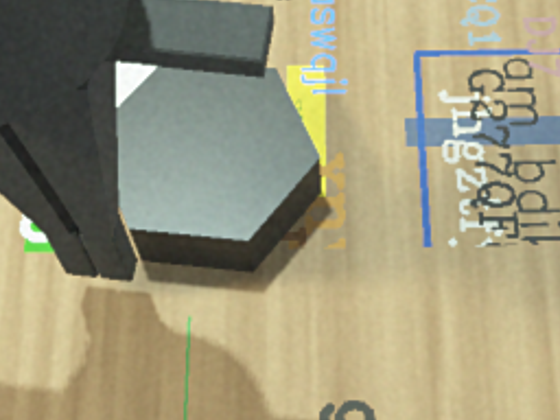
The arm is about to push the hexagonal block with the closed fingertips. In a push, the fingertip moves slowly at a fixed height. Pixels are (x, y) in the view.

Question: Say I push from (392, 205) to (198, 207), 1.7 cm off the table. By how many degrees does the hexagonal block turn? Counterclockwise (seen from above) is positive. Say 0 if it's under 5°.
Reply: -34
